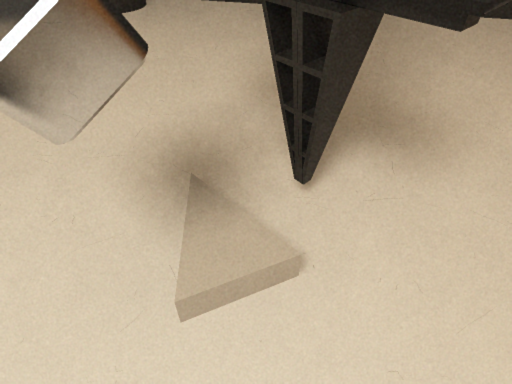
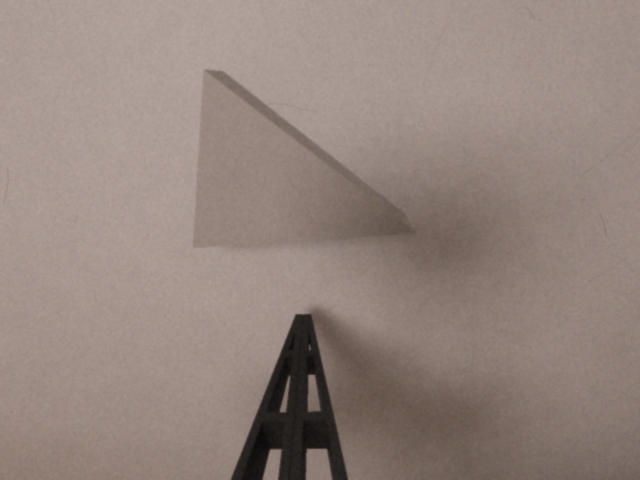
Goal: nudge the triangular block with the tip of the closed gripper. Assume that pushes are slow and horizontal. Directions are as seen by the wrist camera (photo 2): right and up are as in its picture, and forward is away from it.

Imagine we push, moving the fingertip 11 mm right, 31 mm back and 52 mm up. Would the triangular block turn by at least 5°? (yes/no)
yes
